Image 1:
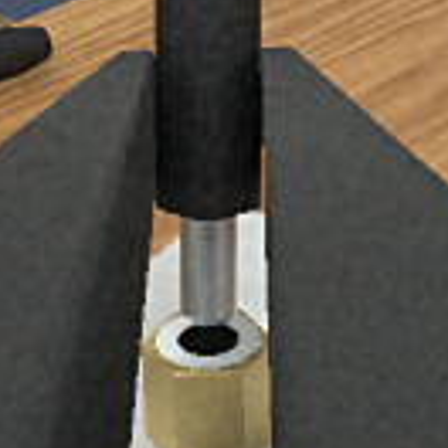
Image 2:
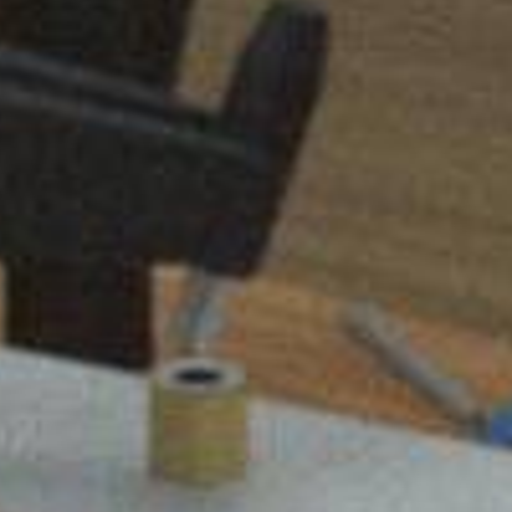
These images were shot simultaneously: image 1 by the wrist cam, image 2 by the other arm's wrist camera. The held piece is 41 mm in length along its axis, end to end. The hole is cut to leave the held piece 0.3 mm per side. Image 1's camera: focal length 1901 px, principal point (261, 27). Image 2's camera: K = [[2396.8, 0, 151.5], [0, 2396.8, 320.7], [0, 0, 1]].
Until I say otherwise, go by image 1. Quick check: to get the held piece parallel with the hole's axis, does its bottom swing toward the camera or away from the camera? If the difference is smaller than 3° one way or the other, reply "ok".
Away

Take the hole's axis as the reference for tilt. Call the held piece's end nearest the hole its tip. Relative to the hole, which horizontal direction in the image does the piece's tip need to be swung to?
Right

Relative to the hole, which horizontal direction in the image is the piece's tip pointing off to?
Left

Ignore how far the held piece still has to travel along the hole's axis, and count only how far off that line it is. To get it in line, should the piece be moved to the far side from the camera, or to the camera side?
To the far side from the camera, 1 mm.

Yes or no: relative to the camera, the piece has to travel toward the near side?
No

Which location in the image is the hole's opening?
(208, 339)

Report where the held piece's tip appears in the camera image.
(209, 320)

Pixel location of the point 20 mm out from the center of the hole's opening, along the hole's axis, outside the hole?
(201, 153)

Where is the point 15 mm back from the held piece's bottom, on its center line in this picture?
(208, 163)

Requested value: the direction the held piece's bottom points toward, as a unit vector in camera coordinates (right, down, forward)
[0.00, 0.99, 0.11]

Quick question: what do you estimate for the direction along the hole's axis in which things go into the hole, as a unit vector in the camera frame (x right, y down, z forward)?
[0.02, 0.92, 0.40]

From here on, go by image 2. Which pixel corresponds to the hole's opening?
(198, 376)

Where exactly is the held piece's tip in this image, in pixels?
(185, 350)

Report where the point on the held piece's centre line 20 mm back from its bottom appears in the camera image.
(240, 187)

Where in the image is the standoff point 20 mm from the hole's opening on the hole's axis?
(199, 204)

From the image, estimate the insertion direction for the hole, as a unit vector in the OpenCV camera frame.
[0.00, 0.95, 0.31]

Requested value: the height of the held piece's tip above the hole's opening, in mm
3

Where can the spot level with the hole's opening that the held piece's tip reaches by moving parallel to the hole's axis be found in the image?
(185, 376)

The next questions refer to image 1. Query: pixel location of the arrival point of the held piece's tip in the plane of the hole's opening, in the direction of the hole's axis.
(210, 347)
